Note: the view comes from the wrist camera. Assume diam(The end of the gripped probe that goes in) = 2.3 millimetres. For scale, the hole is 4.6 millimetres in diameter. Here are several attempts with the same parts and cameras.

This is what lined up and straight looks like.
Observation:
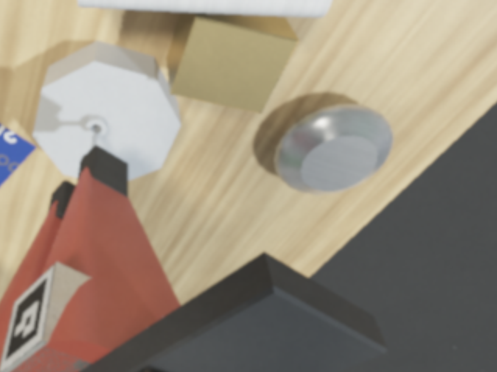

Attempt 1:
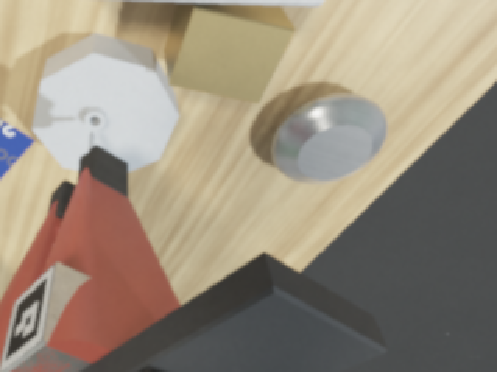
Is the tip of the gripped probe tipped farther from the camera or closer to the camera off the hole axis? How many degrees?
0 degrees
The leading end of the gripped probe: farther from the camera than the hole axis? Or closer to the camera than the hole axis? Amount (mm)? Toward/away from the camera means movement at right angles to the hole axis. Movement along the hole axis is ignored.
Farther, 1.4 mm
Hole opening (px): (95, 121)
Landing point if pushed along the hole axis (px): (92, 123)

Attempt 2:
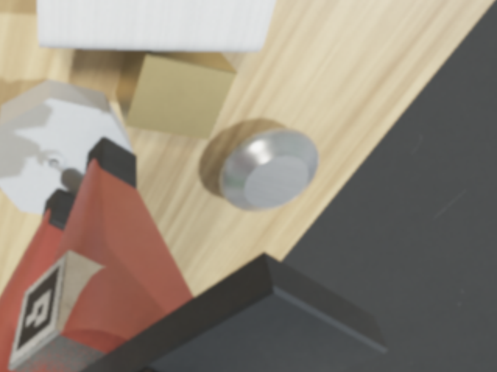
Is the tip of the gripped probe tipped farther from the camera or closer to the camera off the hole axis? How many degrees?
Farther, 12 degrees
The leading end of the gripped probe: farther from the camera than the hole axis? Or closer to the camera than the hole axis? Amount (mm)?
Closer, 1.3 mm
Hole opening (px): (53, 163)
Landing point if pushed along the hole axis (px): (50, 160)
